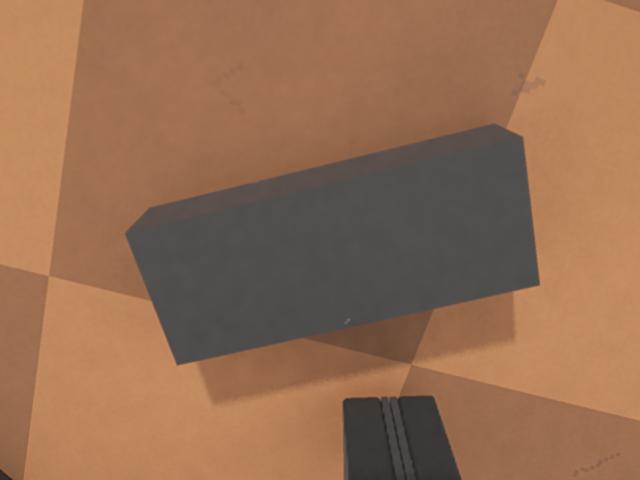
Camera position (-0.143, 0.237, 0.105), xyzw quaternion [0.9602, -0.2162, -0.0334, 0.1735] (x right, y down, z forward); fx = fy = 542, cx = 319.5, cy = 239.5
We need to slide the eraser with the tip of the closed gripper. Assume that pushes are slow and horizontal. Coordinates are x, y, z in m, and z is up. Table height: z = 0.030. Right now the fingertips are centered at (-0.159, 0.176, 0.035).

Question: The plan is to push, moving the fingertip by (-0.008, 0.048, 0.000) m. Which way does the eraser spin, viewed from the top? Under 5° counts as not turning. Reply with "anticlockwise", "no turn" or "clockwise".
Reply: clockwise
